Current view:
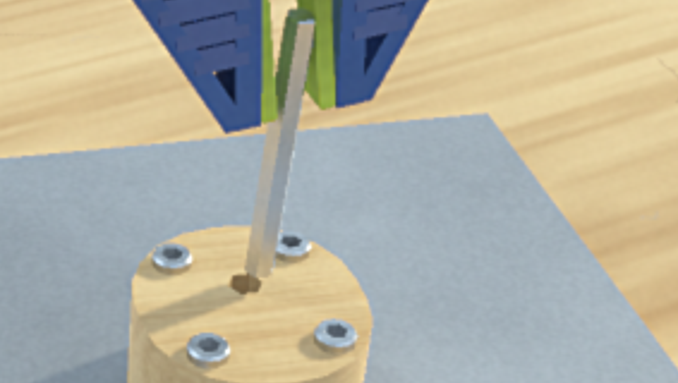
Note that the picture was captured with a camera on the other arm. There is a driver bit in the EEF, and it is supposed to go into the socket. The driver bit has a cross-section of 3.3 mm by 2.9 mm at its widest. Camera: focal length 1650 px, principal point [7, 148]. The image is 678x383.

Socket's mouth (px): [245, 283]
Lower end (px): [258, 270]
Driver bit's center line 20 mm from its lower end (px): [285, 111]
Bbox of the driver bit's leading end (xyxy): [244, 262, 273, 279]
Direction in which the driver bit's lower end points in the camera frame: [-0.05, 0.83, 0.55]
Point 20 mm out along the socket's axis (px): [260, 127]
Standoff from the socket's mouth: 1.7 mm
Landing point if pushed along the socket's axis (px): [257, 282]
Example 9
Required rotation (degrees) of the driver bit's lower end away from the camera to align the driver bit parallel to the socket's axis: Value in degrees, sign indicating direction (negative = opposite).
+1
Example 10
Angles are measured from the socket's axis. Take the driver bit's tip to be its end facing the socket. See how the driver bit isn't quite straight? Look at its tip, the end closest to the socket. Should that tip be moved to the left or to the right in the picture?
Right
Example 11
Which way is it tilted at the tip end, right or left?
left
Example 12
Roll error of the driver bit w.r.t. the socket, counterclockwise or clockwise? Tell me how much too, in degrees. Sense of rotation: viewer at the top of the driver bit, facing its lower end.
Unclear from this view: probably between 14° clockwise and 16° counterclockwise. I'd look again from closer, or from another side.
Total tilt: 3°
